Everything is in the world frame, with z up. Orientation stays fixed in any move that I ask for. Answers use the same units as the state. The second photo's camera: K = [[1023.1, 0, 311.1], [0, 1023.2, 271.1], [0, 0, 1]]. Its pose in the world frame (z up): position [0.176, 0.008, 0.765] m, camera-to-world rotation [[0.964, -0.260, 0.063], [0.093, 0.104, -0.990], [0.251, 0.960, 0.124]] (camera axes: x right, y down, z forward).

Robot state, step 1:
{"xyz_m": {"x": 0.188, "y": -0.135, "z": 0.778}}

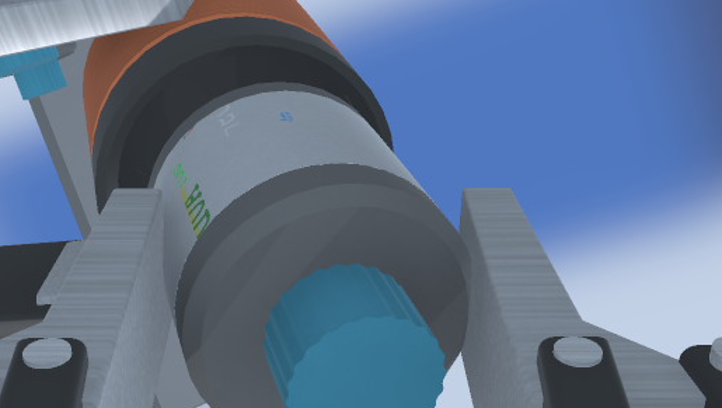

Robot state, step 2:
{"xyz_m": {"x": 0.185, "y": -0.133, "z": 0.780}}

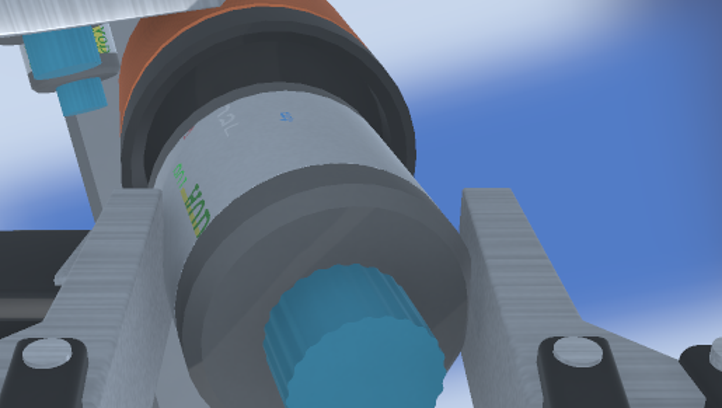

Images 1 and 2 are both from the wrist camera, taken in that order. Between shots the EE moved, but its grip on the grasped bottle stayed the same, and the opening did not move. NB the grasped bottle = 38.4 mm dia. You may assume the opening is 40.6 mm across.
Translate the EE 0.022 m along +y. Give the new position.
{"x": 0.185, "y": -0.111, "z": 0.780}
